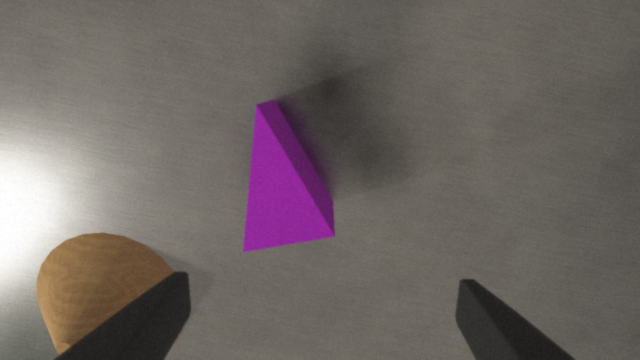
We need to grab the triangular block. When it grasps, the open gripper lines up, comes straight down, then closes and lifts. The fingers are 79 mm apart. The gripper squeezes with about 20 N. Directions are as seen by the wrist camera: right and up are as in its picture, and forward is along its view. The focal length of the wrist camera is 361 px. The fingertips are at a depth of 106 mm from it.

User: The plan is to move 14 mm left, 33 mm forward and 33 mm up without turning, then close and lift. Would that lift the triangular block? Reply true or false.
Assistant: true

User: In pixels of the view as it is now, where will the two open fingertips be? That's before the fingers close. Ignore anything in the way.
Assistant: [185, 179] and [389, 183]
